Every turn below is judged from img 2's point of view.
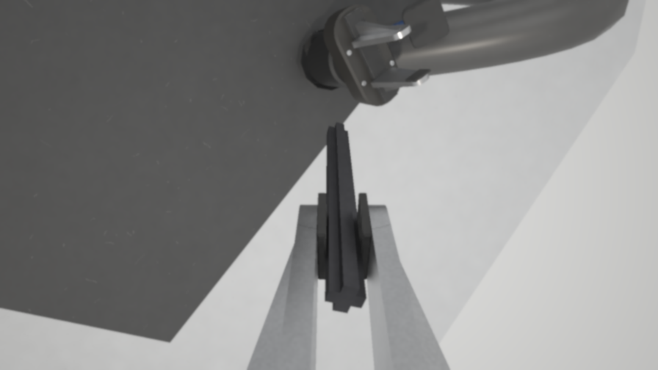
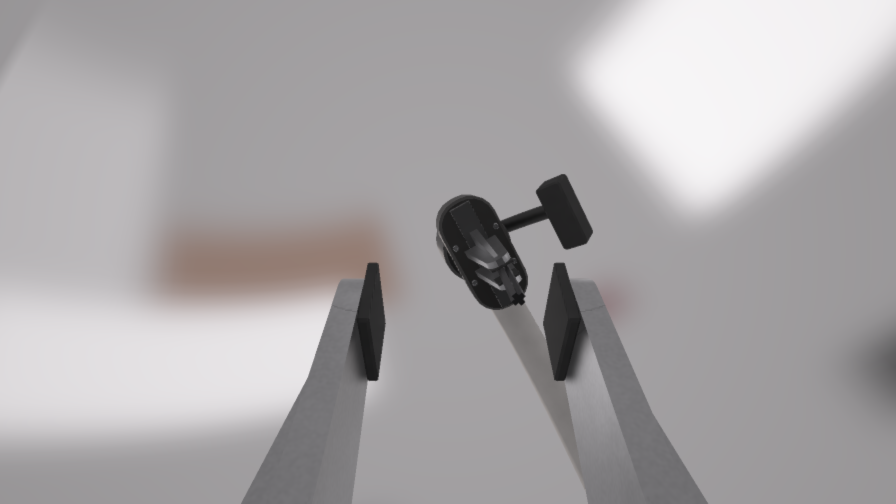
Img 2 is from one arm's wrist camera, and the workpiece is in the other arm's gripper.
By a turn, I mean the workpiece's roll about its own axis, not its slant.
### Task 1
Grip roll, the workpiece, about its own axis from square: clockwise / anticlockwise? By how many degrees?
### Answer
Anticlockwise, 16.0 deg
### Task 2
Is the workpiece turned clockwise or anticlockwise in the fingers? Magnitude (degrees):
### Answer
Anticlockwise, 16.0 deg
